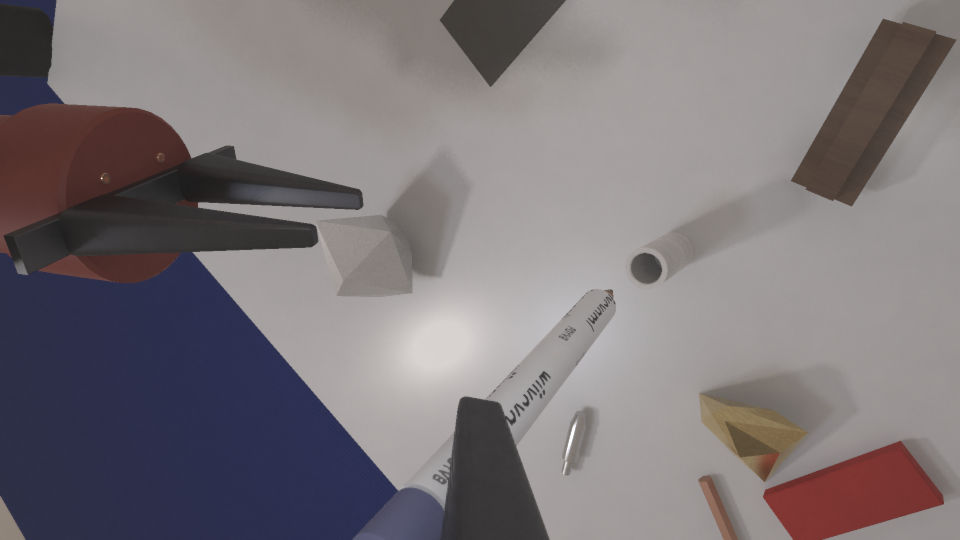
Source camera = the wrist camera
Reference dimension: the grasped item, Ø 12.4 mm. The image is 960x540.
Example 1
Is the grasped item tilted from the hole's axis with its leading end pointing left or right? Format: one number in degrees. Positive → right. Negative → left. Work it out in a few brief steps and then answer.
Leading end at (611, 291)
50 mm back along its center line: (568, 342)
If it were straight, that would be at (550, 329)
The difference has a component of 17.9 px right
At about 3.04 px/mm, that's 17.9 / 3.04 = 5.9 mm
Its rear end leans asin(5.9 / 50) = 7° that way, so its leading end points left
=> -7
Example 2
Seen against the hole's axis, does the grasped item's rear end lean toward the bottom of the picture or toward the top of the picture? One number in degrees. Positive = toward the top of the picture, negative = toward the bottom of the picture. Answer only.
-3
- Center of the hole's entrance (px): (645, 268)
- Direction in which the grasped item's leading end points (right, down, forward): [0.46, -0.27, 0.85]
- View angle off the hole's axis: 22 degrees
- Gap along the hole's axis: 40.2 mm
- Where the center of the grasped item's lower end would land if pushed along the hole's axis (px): (646, 268)
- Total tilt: 8 degrees
